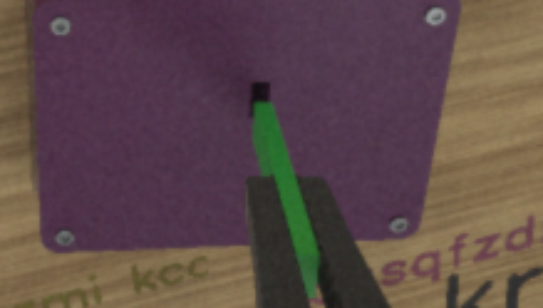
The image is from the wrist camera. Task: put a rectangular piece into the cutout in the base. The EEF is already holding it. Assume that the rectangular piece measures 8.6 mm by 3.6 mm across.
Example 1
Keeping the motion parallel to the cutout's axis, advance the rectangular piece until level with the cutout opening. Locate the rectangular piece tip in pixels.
x=258, y=109
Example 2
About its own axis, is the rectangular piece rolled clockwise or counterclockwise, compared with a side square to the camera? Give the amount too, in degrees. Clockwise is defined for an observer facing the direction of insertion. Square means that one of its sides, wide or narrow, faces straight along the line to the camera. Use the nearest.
clockwise, 17 degrees
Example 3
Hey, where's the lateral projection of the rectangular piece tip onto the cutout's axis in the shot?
x=263, y=111
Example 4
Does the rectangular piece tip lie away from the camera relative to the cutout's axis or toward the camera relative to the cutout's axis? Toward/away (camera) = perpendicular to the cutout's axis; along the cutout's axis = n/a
away
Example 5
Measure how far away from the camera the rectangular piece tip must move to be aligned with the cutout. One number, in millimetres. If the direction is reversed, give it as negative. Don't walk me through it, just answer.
-2
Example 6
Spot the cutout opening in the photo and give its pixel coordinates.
x=260, y=100
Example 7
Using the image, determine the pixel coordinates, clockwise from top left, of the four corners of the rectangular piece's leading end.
x=254, y=103, x=272, y=103, x=269, y=139, x=252, y=139
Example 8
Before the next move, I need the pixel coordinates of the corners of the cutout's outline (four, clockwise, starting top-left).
x=252, y=83, x=270, y=83, x=267, y=116, x=249, y=117
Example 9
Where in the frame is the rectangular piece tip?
x=262, y=121
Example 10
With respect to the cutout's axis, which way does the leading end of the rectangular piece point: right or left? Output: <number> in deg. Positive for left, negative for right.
-1
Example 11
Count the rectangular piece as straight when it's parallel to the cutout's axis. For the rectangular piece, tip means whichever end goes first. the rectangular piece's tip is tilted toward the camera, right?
no
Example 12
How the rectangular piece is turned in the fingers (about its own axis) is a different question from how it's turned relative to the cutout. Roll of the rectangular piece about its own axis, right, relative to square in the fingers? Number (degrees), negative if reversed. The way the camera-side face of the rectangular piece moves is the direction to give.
0
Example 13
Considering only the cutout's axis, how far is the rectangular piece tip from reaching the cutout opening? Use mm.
4 mm
